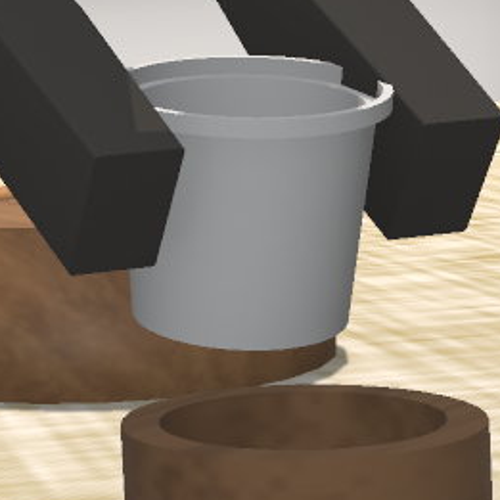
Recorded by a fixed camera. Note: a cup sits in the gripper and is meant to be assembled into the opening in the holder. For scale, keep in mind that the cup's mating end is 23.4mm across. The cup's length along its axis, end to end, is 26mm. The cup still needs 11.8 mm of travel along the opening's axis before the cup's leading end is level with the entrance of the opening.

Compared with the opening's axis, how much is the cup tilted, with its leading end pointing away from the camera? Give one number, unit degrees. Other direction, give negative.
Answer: +10
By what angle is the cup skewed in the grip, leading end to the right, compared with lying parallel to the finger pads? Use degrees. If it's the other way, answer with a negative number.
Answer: +1
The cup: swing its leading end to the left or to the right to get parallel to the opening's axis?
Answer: Right
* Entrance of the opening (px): (300, 418)
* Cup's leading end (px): (238, 313)
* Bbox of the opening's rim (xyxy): [158, 391, 446, 449]
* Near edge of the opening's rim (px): (303, 450)
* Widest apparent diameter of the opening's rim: 288 px
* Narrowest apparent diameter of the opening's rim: 59 px
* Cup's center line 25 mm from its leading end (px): (246, 96)
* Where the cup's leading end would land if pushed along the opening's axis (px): (244, 417)
